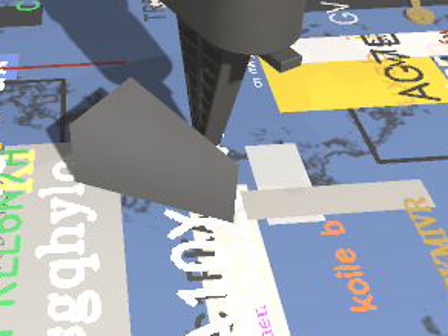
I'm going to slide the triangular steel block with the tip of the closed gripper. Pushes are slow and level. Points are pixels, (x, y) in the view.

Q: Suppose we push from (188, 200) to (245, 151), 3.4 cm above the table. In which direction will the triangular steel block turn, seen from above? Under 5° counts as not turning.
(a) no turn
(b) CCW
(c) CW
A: b
